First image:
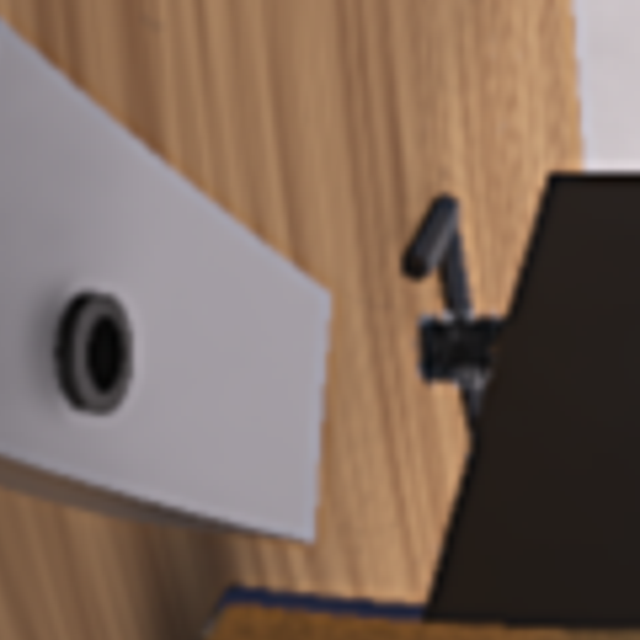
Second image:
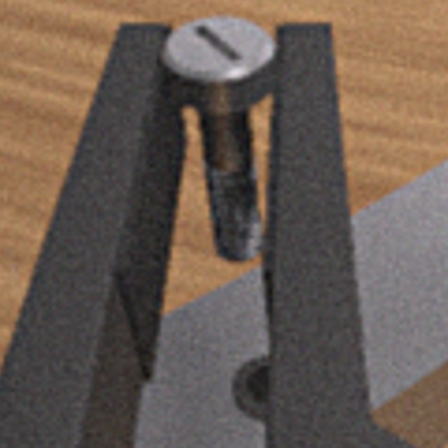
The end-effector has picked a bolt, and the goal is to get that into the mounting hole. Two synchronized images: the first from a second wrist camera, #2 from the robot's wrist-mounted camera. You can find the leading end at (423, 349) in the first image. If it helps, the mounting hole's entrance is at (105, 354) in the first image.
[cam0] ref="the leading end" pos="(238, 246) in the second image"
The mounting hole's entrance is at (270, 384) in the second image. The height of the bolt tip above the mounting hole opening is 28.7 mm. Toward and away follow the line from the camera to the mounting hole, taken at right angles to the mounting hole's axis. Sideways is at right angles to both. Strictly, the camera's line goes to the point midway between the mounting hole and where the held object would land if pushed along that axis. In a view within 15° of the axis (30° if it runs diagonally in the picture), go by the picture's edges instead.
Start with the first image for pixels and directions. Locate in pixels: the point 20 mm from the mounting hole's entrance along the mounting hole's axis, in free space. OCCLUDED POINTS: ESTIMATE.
(321, 373)
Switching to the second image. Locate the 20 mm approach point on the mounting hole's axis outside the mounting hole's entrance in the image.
(260, 298)
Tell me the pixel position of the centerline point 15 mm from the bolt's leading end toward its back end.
(228, 152)
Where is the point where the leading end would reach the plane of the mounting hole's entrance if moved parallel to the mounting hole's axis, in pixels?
(255, 377)
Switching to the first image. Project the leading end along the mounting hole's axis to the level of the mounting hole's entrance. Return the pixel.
(103, 327)
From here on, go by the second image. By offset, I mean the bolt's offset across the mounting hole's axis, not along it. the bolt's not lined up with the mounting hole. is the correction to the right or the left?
to the right
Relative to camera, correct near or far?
Near
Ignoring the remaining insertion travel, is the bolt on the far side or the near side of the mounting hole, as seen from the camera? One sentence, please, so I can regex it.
It is on the far side.
